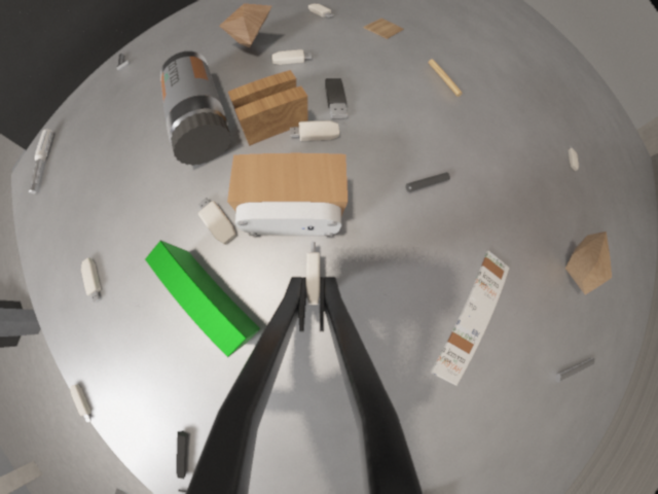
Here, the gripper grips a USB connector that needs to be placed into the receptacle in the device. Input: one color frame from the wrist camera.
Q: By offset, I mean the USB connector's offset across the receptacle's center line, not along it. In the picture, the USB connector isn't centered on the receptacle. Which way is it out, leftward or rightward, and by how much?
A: Rightward, 1.6 mm

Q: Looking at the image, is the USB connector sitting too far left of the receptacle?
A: No

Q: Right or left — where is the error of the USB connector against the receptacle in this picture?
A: Right
